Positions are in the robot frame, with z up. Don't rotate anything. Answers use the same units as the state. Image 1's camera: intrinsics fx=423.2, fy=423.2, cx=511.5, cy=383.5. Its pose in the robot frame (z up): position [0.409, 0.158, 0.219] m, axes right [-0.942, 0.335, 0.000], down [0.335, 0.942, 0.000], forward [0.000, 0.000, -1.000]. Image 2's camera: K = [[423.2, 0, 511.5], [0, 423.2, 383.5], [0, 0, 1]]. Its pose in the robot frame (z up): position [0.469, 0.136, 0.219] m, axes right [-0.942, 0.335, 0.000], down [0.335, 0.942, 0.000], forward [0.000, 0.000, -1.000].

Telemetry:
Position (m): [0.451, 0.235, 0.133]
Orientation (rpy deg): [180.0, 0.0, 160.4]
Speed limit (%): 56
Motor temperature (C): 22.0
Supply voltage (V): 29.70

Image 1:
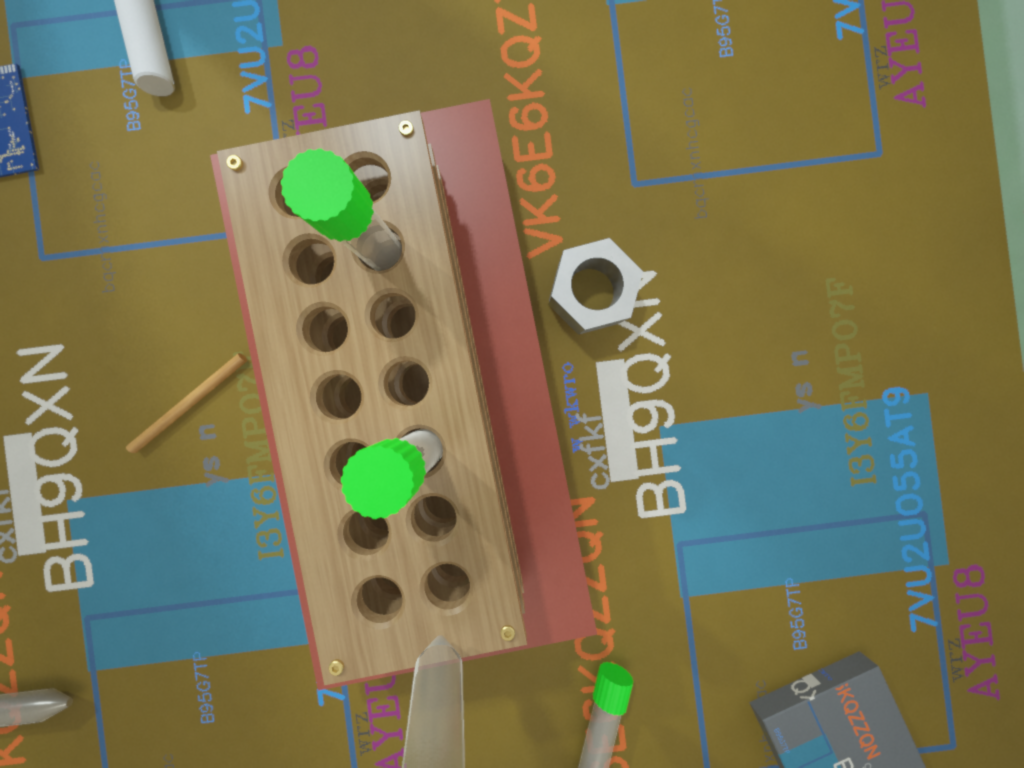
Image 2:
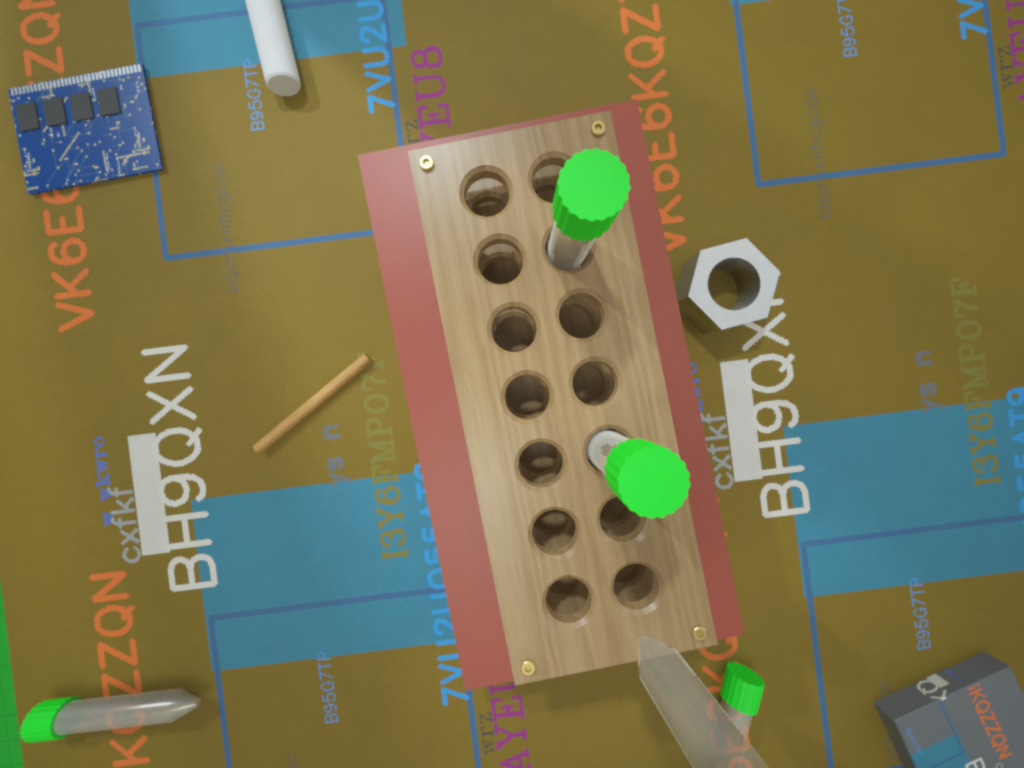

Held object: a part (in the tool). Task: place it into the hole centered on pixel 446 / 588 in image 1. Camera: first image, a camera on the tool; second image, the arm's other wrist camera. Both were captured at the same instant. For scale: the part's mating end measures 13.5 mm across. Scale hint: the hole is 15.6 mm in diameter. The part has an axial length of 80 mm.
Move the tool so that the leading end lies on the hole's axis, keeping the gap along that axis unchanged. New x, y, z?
[0.446, 0.223, 0.133]

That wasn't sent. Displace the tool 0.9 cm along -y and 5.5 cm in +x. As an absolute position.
[0.506, 0.226, 0.133]
